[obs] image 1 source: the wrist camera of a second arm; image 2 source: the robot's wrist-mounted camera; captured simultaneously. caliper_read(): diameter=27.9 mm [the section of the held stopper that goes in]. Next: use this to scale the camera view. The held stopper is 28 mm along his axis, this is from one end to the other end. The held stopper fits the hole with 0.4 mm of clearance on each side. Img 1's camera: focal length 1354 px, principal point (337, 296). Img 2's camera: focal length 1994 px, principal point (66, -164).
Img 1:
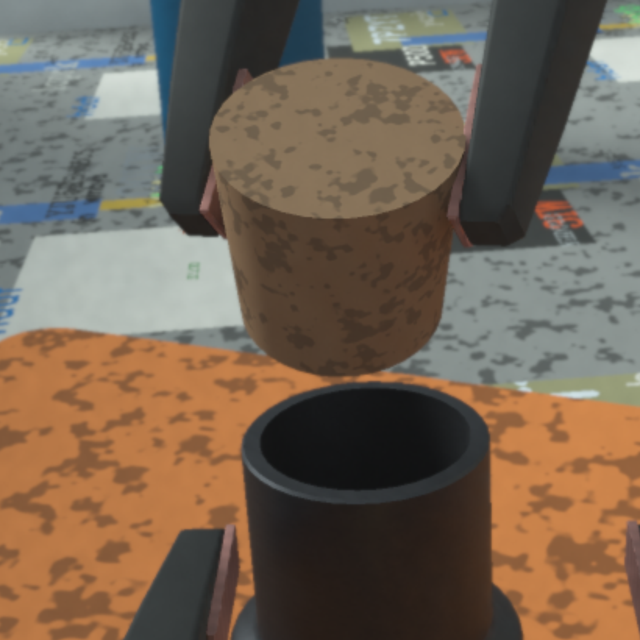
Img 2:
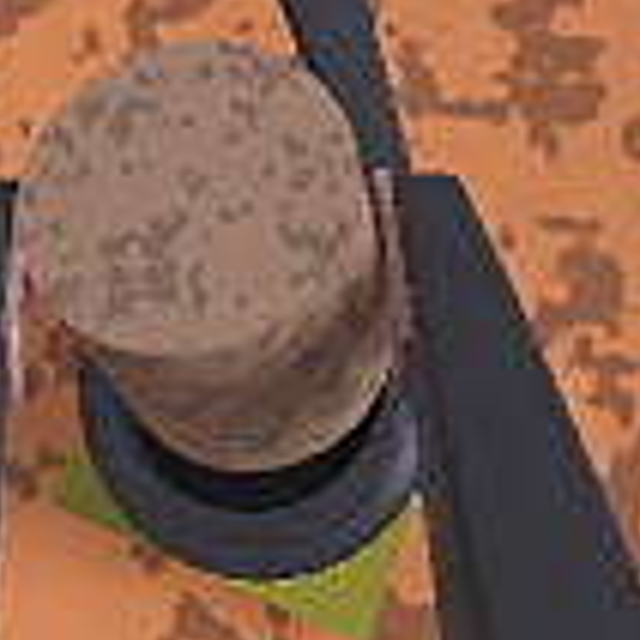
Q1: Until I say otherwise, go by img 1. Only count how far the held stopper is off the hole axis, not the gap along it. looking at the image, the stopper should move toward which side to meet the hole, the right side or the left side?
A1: the right side
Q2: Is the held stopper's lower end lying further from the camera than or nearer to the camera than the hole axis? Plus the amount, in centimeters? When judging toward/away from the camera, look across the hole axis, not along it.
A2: 0.0 cm
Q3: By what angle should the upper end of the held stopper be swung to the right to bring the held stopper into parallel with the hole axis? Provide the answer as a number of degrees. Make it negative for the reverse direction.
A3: -1
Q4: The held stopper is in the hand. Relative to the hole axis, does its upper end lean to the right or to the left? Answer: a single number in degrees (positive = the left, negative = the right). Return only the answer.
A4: -1
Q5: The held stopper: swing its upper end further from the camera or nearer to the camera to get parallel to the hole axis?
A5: Further
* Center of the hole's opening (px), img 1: (365, 435)
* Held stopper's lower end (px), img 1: (341, 301)
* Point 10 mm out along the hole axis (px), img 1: (361, 369)
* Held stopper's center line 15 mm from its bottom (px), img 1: (339, 214)
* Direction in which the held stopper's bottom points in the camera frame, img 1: [0.02, 0.71, 0.71]
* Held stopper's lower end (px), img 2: (254, 334)
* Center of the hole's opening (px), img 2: (244, 366)
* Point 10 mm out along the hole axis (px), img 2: (240, 357)
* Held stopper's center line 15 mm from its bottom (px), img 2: (217, 259)
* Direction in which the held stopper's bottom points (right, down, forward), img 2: [0.28, 0.62, 0.73]
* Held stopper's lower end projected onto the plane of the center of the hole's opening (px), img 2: (261, 354)
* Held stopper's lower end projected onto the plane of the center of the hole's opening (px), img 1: (349, 437)
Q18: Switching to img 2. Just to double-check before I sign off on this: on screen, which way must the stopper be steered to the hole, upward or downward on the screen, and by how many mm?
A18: Downward, 1 mm
